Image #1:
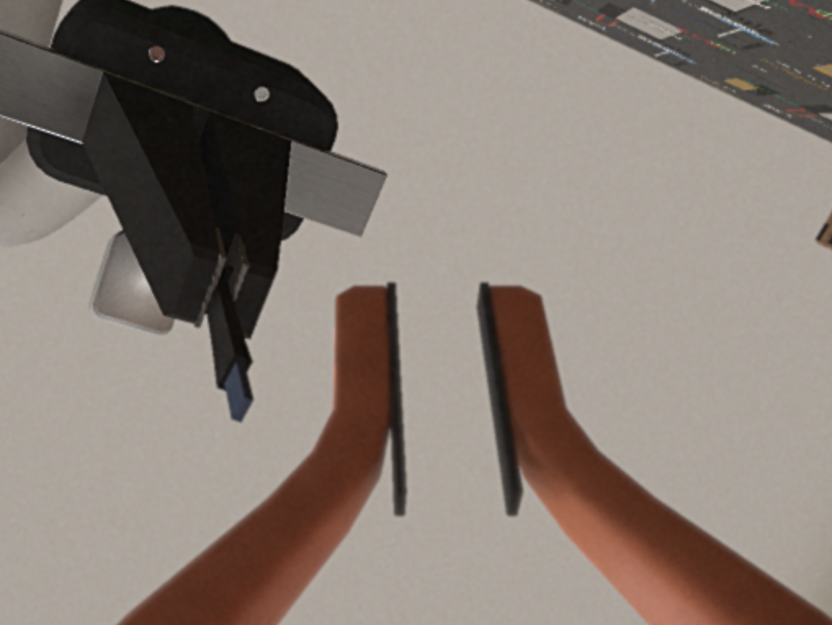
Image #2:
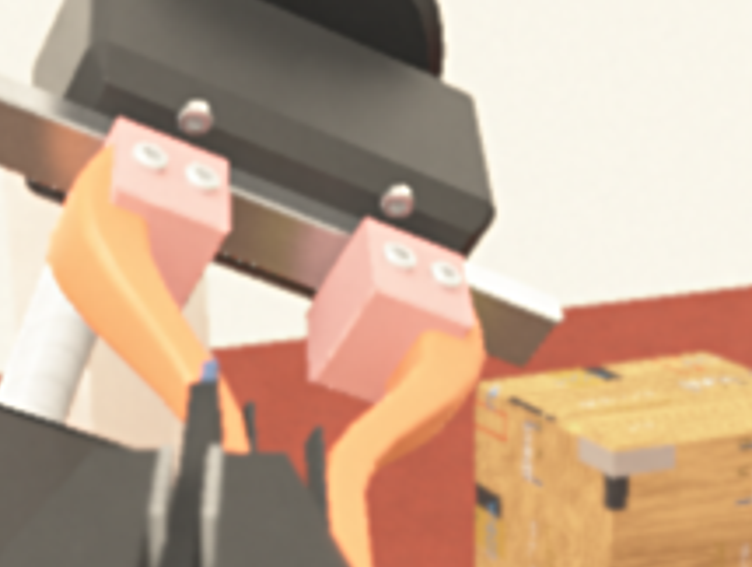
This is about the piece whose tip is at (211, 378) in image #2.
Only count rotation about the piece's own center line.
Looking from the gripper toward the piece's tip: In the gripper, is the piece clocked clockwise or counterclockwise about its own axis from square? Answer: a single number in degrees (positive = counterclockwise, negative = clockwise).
6
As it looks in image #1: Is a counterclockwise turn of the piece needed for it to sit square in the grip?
yes
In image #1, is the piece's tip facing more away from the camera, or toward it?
toward
